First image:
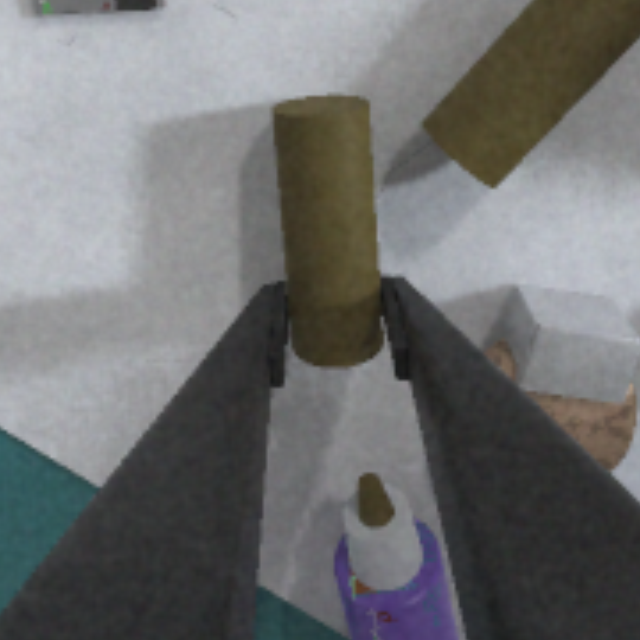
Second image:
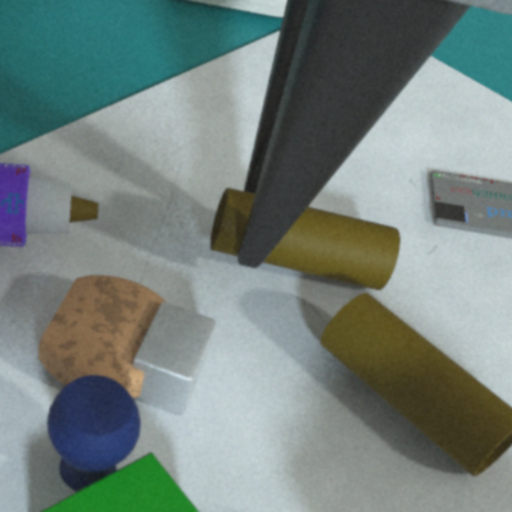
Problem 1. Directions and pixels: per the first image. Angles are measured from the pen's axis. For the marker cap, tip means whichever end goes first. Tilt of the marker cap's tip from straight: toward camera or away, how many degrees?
Toward, 5°
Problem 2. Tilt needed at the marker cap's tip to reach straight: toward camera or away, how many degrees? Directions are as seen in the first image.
Away, 5°
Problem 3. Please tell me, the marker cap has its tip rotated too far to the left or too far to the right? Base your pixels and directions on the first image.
Too far to the left.
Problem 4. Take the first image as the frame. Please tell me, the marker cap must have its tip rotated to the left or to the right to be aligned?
To the right.
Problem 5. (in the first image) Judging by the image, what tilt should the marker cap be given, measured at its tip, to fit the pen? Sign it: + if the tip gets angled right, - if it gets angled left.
8°
